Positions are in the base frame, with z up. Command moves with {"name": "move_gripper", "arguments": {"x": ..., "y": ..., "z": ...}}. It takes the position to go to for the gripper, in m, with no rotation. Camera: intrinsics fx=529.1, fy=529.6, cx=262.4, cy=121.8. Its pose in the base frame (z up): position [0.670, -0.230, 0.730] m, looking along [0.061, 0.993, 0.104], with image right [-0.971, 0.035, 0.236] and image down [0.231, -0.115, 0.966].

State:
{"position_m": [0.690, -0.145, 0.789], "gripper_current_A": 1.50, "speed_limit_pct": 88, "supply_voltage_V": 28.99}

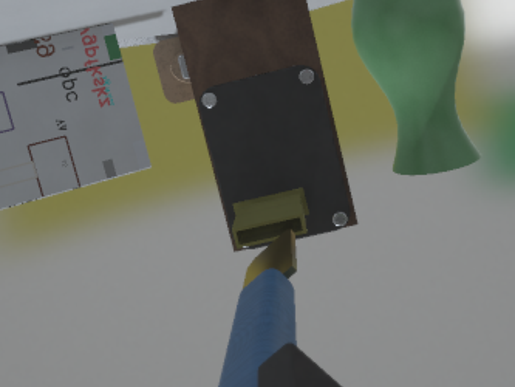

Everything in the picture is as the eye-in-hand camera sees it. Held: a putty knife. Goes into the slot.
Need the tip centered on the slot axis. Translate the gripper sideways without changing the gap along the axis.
{"name": "move_gripper", "arguments": {"x": 0.690, "y": -0.145, "z": 0.784}}
